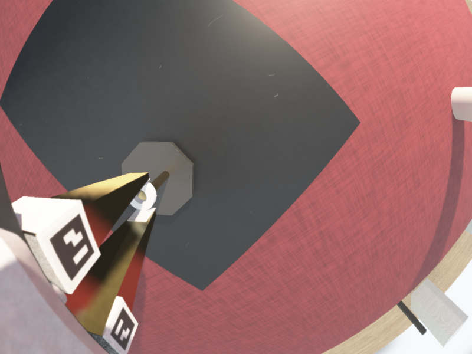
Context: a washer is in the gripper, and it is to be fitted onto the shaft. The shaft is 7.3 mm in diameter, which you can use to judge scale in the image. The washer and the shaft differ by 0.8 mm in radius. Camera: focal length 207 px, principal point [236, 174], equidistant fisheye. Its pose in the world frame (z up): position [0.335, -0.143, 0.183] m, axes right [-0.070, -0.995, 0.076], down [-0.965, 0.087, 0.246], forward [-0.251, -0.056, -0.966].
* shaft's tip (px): [143, 197]
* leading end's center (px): [142, 193]
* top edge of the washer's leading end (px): [140, 179]
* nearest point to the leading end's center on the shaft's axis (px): [139, 201]
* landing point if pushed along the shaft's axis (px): [146, 189]

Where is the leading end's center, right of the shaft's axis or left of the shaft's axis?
right

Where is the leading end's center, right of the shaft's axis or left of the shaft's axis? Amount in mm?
right, 3.0 mm

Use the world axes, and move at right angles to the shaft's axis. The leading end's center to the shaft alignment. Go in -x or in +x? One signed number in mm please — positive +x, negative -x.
-5.0

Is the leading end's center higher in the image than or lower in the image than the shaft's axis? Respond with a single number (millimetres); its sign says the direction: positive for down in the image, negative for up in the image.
-5.3

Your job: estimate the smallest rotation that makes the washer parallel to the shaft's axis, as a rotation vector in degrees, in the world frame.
[5, 4, 0]

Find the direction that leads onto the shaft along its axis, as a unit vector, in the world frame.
[0.00, 0.00, -1.00]

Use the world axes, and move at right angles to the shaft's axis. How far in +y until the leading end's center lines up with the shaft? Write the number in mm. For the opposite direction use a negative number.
+3.4
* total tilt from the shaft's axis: 6.3°
